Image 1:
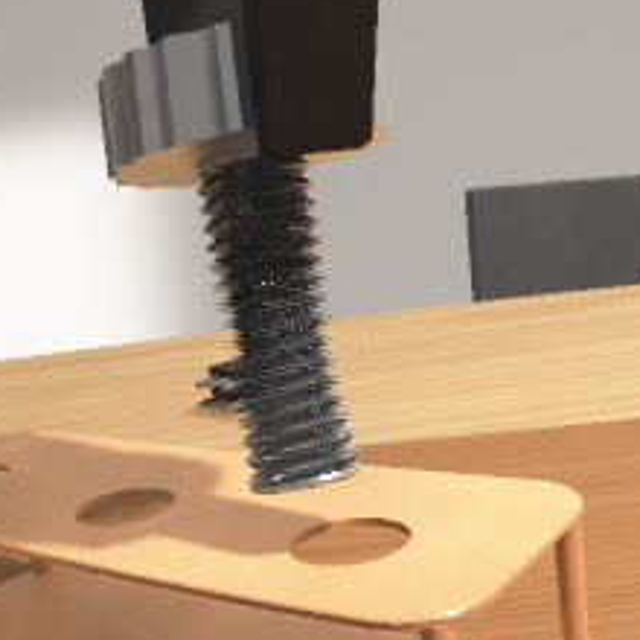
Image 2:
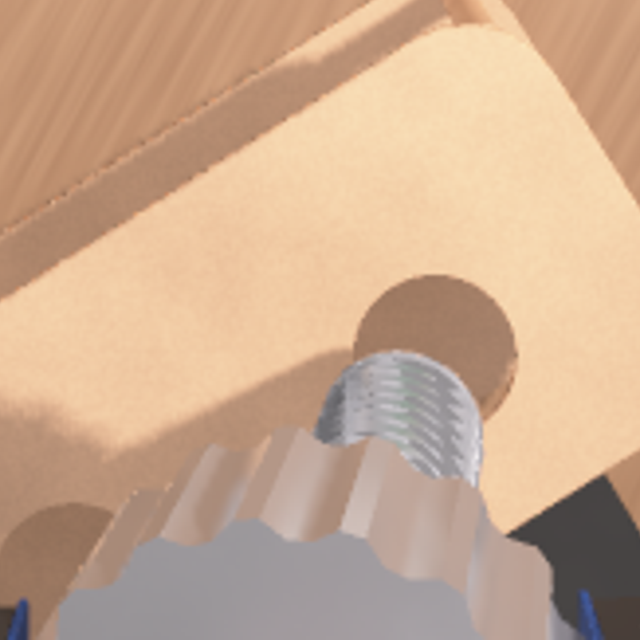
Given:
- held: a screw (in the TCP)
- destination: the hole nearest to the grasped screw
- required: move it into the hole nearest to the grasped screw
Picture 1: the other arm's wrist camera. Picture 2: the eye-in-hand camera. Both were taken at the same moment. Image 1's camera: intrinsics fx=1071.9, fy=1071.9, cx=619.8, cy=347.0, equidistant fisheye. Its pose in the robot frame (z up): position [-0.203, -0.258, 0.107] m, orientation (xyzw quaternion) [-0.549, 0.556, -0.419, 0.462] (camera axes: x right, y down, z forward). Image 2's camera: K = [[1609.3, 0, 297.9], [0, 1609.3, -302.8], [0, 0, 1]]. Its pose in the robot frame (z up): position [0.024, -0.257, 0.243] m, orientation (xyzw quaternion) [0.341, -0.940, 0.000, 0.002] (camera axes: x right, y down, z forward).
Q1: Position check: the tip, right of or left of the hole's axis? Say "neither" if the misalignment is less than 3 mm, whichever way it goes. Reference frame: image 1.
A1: Left
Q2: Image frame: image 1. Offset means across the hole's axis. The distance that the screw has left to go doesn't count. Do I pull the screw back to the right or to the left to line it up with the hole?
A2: right
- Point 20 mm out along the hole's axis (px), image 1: (334, 425)
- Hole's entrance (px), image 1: (350, 540)
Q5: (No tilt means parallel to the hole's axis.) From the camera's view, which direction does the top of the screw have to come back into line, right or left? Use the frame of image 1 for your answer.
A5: Right
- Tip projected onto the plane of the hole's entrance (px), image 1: (315, 539)
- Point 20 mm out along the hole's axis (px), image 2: (450, 428)
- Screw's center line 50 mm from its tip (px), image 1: (254, 183)
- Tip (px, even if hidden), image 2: (403, 428)
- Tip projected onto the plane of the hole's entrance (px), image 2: (398, 391)
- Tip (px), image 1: (306, 481)
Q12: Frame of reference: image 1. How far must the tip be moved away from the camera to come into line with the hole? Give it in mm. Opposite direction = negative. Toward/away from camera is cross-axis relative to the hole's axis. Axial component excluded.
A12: -2.8
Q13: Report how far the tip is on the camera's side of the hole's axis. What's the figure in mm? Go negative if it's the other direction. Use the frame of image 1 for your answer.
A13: -2.8
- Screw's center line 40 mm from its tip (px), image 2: (350, 612)
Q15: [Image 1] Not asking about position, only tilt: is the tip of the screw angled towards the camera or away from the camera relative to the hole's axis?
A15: Towards
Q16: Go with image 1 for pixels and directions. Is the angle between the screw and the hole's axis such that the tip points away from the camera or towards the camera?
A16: Towards
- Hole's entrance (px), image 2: (435, 356)
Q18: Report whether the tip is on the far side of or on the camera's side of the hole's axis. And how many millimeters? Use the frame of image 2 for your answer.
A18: Far side, 3.5 mm
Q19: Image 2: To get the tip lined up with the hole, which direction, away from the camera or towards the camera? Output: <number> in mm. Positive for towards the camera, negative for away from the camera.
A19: 3.5
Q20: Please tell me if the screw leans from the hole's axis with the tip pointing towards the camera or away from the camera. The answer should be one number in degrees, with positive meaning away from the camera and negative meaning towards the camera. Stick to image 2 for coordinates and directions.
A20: 2
